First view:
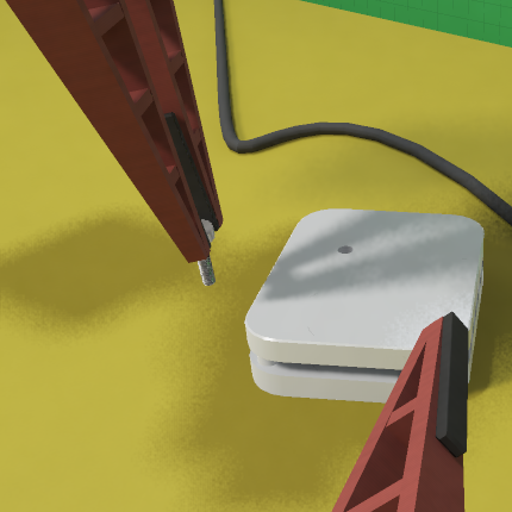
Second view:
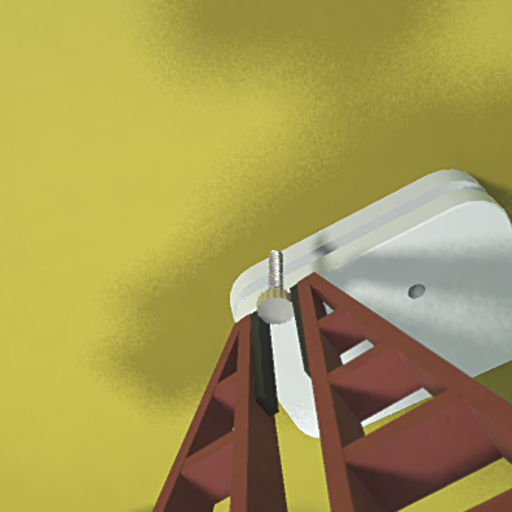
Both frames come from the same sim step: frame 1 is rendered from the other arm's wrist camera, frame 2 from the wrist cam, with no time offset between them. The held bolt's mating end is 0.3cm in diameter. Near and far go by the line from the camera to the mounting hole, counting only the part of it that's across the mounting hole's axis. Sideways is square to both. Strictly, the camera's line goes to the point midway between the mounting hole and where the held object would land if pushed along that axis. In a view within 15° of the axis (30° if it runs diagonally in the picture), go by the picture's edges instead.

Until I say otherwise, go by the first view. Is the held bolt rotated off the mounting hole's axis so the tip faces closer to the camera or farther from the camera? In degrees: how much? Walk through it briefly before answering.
If it were straight, the held bolt would be seen about 60° from end-on
It's seen about 48° from end-on
Its tail end leans 60 - 48 = 12° closer to the camera, so its tip points farther from the camera
=> 12° farther

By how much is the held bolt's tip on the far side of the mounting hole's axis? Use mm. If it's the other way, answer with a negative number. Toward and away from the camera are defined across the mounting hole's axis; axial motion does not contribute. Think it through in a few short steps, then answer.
The first view: tip at (209, 281), mounting hole at (345, 249)
The second view: tip at (275, 255), mounting hole at (416, 291)
Let g be the gap along the axis, d the offset away from the first view's camera, and s the offset to the right in the first view
s ≈ -33.2 mm
In the first view it looks -5.5 mm out along the axis: 0.87 g + 0.48 d + 0.04 s = -5.5
In the second view it looks -20.0 mm across the axis (right is positive): 0.97 d + 0.24 s = -20.0
Solving: g = 2.0 mm, d = -12.4 mm
=> -12.4

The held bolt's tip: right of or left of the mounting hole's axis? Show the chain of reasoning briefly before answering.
Tip at (209, 281), mounting hole at (345, 249)
Gap along the axis ≈ 2.2 mm
Pushed straight in, it lands at (210, 289)
Its miss has a component of 138.2 px left
Scale that way ≈ 4.16 px/mm
Offset = 138.2 / 4.16 = 33.2 mm
=> left
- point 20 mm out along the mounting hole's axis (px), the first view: (340, 178)
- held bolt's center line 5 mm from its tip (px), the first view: (205, 266)
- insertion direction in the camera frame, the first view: [-0.02, 0.86, 0.51]
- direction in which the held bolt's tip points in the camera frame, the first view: [-0.04, 0.73, 0.68]
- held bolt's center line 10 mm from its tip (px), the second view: (276, 288)
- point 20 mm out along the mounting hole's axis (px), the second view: (451, 349)
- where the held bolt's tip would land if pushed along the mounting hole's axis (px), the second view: (274, 249)

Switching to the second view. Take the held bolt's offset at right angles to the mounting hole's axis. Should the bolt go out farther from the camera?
Yes

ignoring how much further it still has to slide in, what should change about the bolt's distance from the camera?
make it farther
